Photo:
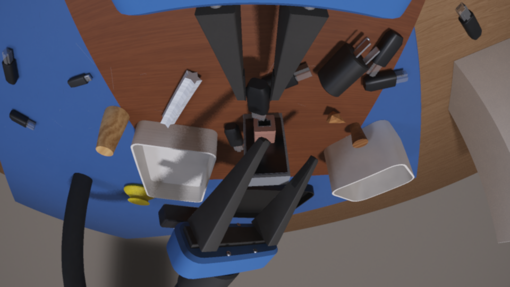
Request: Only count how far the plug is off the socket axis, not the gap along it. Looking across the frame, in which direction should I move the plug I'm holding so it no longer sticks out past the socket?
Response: To the right.
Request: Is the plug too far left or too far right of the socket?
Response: left
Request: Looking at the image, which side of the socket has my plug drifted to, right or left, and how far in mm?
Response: Left, 5.1 mm
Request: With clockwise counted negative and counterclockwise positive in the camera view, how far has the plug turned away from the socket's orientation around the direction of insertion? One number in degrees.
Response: -23.7°
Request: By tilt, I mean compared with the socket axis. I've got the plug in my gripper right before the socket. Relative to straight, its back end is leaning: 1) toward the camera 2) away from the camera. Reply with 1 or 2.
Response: 1
